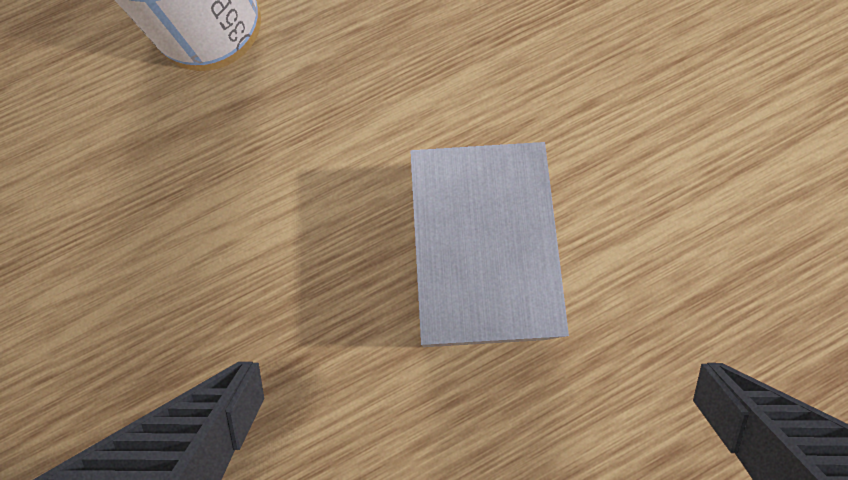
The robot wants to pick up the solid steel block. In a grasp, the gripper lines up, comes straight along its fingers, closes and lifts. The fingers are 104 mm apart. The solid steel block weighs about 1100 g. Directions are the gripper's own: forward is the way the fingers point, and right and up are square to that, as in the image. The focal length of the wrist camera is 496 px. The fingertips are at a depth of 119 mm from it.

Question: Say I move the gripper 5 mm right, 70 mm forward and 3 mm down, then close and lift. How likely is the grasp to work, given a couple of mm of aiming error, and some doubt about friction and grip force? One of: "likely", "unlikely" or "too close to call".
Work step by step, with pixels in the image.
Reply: Open fingertips: [337, 268] and [616, 267]
Their height above the table: 28 mm
Way in: clear.
The fingers overlap it by 17 mm from their tips.
Width at the pads: 50 mm
Once gripped, the pads press on it head-on.
Weight: about 1100 g
Center of mass: [481, 250]
The pads can hold that.
Answer: likely

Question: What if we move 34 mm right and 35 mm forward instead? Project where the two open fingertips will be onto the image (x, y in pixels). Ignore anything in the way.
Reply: [408, 309] and [752, 309]

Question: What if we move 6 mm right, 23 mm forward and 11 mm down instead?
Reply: [313, 363] and [671, 364]

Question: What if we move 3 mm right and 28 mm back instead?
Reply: [227, 472] and [783, 477]
